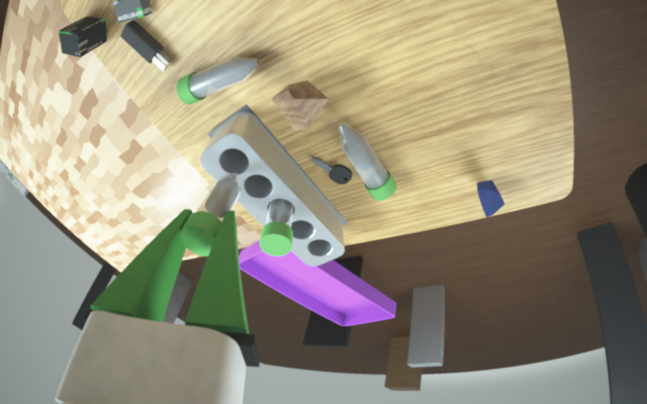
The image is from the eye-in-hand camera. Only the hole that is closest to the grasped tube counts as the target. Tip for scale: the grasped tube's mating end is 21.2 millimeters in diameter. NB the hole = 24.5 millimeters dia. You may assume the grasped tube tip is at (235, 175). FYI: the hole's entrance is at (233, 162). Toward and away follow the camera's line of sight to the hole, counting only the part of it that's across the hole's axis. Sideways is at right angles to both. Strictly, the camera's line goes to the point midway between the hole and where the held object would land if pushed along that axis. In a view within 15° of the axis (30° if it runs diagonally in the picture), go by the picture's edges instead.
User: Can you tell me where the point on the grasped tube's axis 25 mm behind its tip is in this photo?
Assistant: (224, 193)
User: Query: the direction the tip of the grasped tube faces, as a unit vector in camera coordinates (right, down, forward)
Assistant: [0.07, -0.59, 0.80]
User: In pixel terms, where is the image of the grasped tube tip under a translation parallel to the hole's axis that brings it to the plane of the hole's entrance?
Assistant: (236, 171)
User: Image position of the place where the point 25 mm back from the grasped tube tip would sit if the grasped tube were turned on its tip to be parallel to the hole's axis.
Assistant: (227, 194)
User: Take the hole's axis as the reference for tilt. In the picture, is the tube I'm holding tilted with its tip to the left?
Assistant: No
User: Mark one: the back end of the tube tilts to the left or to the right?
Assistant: left
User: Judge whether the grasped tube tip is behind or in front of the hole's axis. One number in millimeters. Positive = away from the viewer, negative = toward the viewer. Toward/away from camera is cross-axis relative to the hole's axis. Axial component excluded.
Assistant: +7.6
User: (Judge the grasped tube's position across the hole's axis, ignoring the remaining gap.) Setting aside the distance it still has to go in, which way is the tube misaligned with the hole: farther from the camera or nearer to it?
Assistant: Farther
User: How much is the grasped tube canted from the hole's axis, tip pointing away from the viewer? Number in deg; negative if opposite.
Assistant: 0
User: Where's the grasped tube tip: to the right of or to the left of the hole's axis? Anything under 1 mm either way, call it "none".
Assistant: Right
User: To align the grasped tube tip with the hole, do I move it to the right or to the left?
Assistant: Left
